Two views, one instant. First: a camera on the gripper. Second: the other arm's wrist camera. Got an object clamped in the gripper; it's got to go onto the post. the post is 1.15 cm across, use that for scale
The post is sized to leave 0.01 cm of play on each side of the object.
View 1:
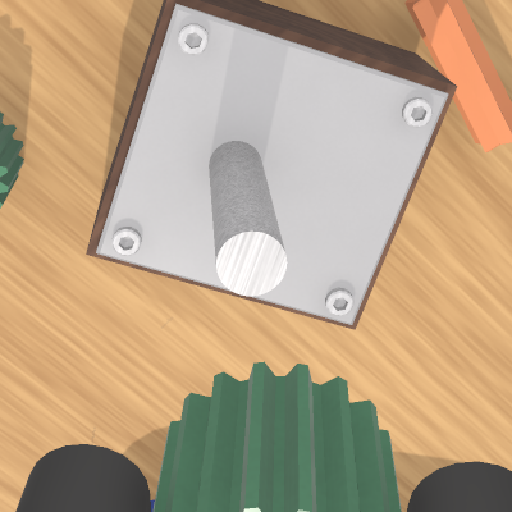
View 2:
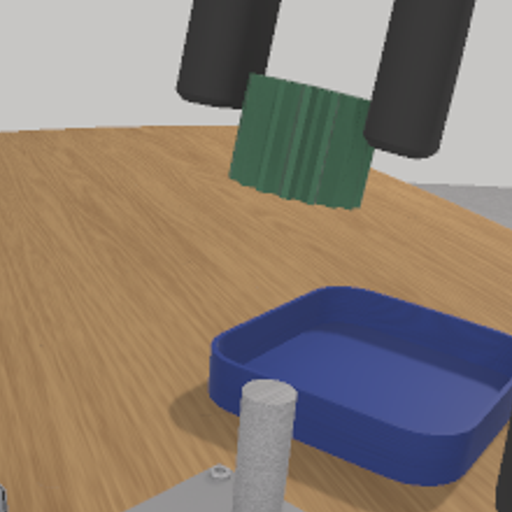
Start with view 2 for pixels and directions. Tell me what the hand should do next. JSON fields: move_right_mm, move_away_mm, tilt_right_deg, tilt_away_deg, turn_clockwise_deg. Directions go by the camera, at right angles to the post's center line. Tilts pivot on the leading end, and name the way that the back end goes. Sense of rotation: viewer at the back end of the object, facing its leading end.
{"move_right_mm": -1.2, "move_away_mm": -3.7, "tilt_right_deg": -8, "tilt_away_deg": -3, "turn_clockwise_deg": 0}
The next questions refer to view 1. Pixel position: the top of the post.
[251, 264]
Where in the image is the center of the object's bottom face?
[278, 454]
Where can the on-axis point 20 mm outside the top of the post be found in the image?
[262, 327]
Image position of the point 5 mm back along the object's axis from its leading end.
[277, 487]
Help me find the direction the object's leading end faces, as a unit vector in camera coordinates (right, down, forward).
[0.05, -0.38, 0.92]
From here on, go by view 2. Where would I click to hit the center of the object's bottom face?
[294, 190]
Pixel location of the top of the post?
[269, 391]
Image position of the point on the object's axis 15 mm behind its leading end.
[311, 115]
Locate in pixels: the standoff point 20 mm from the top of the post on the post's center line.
[278, 301]
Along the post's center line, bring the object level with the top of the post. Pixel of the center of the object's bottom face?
[276, 384]
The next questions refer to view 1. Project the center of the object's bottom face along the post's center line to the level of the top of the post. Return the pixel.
[251, 286]
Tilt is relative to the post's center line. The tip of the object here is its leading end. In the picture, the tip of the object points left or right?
right
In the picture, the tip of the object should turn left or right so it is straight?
left
